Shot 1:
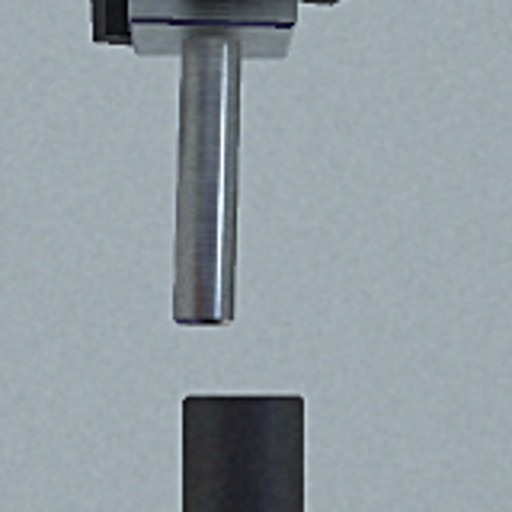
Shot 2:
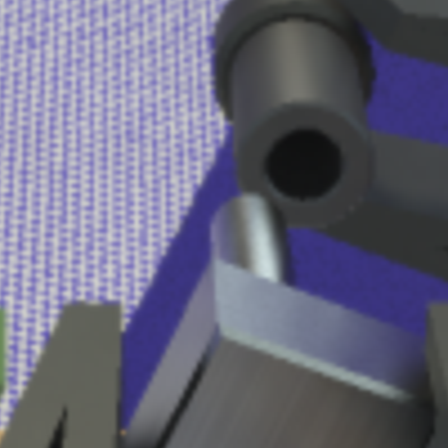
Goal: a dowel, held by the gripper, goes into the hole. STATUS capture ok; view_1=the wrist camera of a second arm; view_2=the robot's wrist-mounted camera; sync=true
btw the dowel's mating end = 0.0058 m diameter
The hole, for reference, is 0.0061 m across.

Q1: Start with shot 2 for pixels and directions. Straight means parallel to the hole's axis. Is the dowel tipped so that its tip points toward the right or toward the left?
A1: Its tip points toward the left.
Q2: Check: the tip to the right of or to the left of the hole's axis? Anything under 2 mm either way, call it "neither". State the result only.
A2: Left
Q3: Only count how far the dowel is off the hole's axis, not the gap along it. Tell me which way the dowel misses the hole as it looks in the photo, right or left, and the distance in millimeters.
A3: Left, 4.8 millimeters
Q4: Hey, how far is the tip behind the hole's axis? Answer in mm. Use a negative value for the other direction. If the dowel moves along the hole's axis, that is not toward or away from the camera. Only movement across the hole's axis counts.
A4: +1.6
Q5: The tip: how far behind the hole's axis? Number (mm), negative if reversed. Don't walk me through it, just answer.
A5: +1.6
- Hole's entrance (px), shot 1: (243, 396)
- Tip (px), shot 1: (203, 325)
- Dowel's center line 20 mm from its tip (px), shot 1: (209, 114)
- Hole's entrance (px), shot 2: (305, 167)
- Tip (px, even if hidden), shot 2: (248, 226)
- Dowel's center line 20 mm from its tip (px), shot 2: (264, 345)
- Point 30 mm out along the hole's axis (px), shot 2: (326, 347)
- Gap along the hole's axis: 6.7 mm
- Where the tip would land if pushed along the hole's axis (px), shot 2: (246, 191)
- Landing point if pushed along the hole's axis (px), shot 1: (203, 396)
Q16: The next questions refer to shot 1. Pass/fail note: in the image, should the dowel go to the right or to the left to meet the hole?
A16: To the right
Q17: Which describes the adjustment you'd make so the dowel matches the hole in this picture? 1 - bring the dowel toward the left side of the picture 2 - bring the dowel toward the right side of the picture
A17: 2
